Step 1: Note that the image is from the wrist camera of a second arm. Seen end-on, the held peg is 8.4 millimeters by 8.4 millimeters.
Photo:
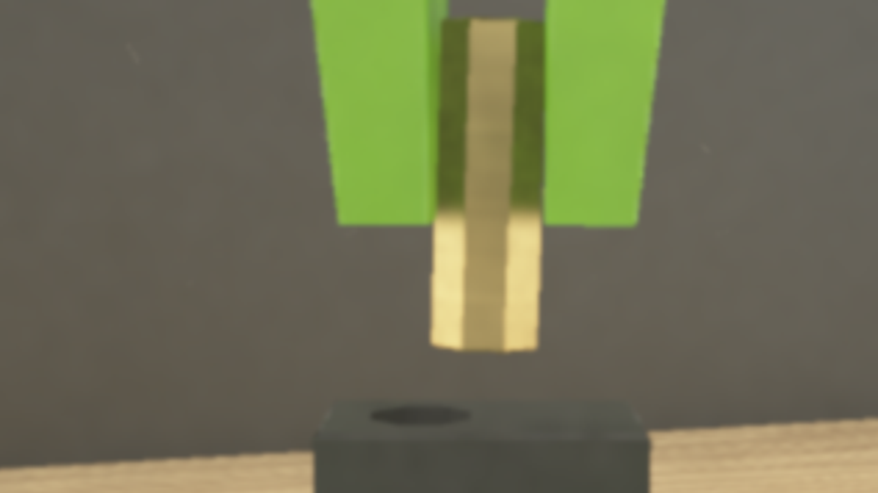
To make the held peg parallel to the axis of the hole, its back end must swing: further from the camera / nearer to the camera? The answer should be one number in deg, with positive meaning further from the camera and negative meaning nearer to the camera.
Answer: 0
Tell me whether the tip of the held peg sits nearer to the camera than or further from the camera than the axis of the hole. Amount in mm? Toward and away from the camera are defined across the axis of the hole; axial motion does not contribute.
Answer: nearer, 6.5 mm
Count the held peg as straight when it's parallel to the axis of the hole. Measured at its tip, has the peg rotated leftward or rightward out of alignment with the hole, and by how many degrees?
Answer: Leftward, 2°
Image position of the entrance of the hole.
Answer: (421, 415)
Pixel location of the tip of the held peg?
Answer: (484, 345)
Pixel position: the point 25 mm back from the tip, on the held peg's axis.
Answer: (494, 33)
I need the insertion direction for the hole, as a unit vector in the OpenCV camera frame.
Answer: [0.00, 0.98, 0.18]
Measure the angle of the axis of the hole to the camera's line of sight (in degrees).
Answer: 79°
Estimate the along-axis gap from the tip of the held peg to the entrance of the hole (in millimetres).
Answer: 7.1 mm
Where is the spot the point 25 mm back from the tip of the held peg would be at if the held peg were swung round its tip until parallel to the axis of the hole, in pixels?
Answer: (484, 33)
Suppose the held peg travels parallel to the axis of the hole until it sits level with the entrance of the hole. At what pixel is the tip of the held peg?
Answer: (484, 429)
